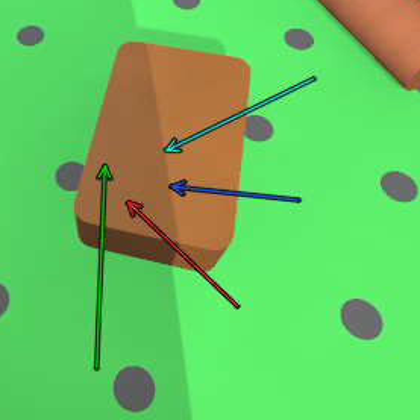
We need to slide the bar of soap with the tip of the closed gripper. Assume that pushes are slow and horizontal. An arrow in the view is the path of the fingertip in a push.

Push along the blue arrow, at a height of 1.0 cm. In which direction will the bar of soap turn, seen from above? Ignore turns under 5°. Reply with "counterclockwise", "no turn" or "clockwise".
clockwise
